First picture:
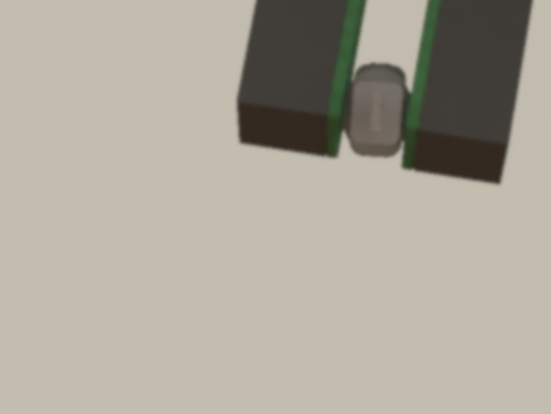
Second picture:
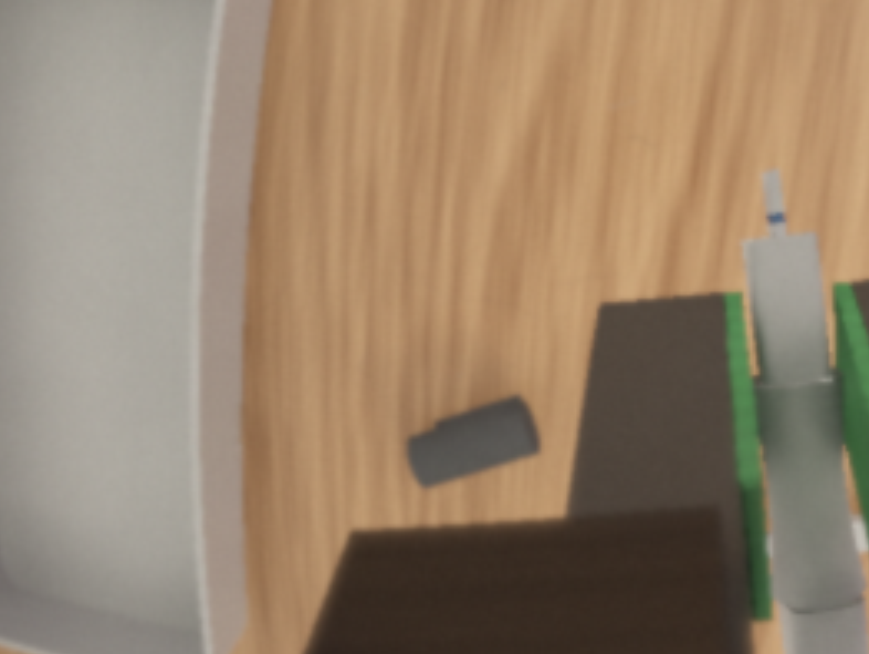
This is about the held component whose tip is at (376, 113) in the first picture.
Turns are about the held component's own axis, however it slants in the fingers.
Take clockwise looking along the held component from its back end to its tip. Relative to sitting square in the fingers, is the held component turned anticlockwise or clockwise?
Clockwise
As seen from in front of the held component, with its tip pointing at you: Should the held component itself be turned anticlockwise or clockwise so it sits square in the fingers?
Clockwise
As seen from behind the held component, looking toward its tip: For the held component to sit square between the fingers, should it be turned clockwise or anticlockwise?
Anticlockwise
